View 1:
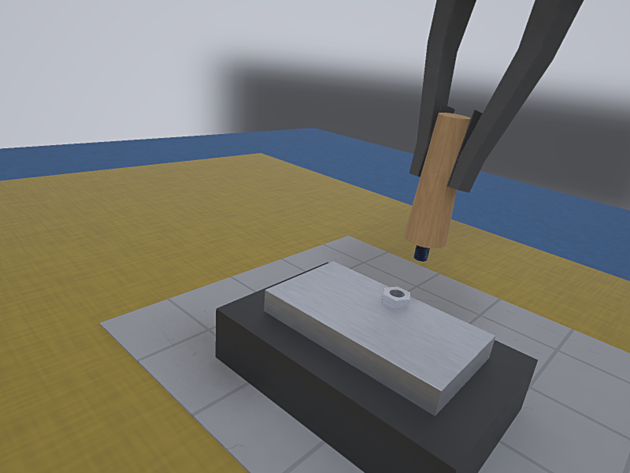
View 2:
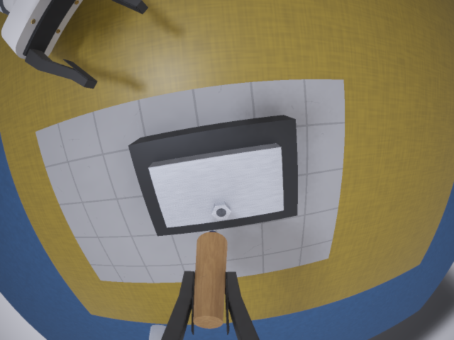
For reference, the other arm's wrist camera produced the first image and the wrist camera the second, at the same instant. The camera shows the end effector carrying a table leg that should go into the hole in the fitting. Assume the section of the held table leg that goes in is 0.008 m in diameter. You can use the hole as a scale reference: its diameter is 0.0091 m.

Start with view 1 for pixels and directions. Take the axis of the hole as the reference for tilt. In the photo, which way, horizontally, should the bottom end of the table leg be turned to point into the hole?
Right
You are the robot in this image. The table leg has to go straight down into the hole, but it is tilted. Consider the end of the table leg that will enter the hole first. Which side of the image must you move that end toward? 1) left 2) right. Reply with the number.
2
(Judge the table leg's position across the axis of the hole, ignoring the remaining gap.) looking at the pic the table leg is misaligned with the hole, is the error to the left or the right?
to the right
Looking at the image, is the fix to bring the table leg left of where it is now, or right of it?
The fix is to bring it left.
